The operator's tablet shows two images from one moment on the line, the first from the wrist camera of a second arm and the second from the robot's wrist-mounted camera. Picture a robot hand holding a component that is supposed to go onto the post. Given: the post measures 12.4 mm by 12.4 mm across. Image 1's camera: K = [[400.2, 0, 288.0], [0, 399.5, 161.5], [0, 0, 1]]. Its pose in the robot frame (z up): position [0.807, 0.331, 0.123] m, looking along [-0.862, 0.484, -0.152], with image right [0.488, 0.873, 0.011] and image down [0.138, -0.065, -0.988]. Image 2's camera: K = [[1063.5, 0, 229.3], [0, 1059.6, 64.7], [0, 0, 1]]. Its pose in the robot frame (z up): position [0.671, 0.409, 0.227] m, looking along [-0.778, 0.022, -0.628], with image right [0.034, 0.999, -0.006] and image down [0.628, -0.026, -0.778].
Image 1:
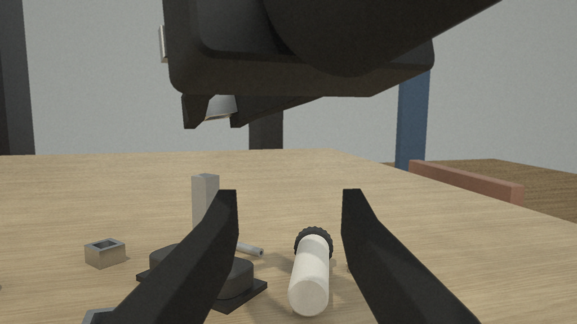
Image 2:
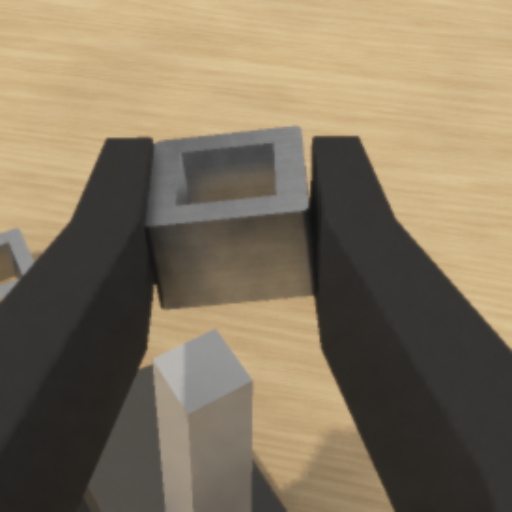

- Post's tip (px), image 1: (205, 175)
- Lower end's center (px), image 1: (217, 117)
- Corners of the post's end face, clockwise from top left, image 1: (191, 175), (204, 173), (219, 175), (205, 178)
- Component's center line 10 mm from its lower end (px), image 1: (213, 101)
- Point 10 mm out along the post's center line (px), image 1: (204, 159)
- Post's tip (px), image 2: (202, 369)
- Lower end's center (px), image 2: (239, 255)
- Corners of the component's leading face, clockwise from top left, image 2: (169, 219), (310, 204), (319, 296), (159, 312)
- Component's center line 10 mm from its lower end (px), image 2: (230, 196)
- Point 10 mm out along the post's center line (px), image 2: (200, 332)
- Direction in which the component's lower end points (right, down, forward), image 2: [0.13, 0.88, 0.45]
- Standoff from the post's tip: 0.0367 m
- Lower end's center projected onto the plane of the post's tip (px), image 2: (239, 404)
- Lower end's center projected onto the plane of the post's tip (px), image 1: (218, 176)
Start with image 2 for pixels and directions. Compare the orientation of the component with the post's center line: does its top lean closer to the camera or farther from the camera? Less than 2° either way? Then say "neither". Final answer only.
Farther
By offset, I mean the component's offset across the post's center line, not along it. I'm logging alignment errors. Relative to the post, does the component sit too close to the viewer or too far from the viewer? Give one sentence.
It sits too close to the viewer.
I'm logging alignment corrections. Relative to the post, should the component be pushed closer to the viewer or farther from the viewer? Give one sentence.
It should be pushed farther from the viewer.
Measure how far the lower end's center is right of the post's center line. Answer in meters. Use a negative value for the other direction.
0.0061
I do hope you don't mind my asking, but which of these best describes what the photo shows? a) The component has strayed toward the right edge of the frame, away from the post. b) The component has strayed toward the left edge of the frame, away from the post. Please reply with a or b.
a
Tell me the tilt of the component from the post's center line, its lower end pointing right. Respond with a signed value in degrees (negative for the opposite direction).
7.0
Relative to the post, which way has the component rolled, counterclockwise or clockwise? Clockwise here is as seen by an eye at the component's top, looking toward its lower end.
Clockwise
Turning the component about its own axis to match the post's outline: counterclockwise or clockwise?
Counterclockwise
